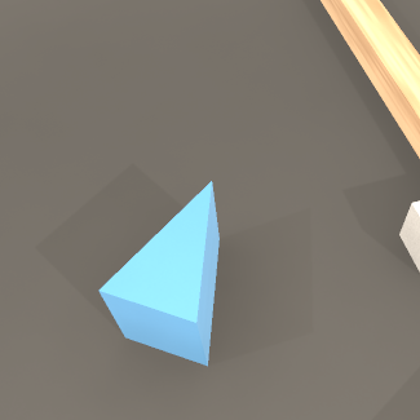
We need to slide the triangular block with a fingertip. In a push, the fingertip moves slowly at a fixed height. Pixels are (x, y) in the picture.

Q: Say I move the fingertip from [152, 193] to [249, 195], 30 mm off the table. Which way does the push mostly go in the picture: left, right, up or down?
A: right

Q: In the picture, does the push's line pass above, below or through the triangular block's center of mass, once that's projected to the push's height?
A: Above it

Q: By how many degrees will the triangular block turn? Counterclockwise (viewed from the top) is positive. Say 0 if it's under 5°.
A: -20
